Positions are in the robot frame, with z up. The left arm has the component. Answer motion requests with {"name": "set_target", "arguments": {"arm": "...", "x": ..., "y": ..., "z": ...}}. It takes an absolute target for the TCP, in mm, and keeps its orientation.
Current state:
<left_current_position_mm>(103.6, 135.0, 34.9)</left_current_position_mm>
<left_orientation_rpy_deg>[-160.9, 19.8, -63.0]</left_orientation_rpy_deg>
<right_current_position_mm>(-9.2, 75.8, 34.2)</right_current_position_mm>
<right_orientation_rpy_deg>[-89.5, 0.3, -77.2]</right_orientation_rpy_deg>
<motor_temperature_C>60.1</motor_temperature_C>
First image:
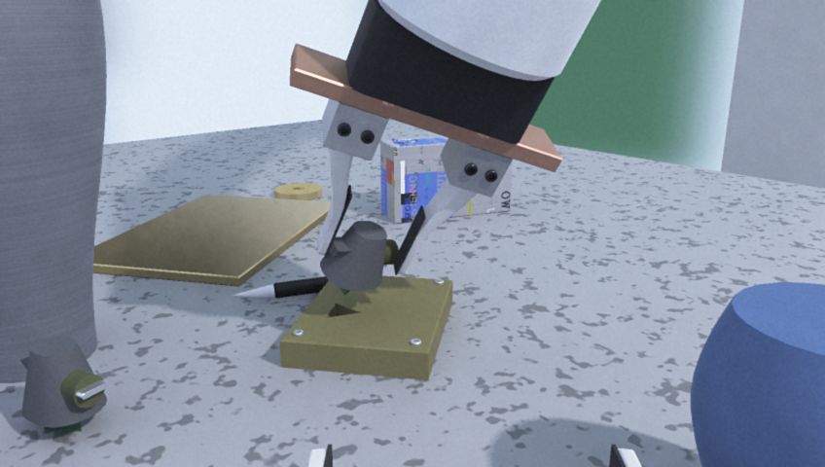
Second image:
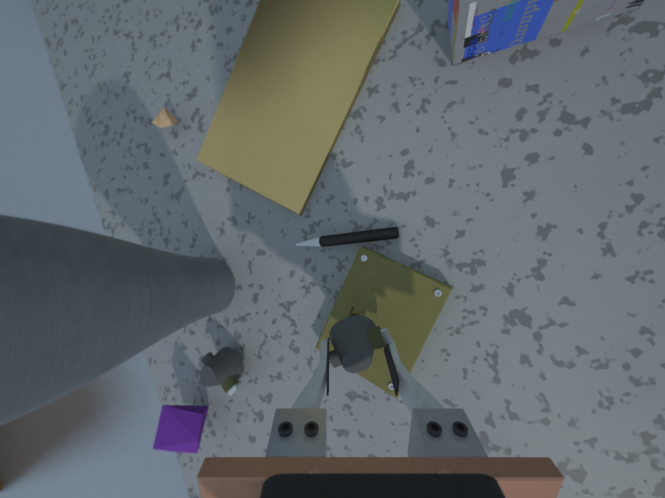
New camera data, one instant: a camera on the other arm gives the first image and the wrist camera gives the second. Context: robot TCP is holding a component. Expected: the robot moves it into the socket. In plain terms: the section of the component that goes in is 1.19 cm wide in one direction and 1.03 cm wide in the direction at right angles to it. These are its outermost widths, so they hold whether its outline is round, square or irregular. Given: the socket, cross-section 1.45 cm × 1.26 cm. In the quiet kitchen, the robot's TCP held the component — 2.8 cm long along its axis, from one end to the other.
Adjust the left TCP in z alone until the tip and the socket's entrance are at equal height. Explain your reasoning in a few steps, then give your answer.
Now at (103.6, 135.0, 34.9)
Move by (0.0, 0.0, -11.4)
x: 103.6 + 0.0 = 103.6
y: 135.0 + 0.0 = 135.0
z: 34.9 - 11.4 = 23.5
=> {"name": "set_target", "arguments": {"arm": "left", "x": 103.6, "y": 135.0, "z": 23.5}}
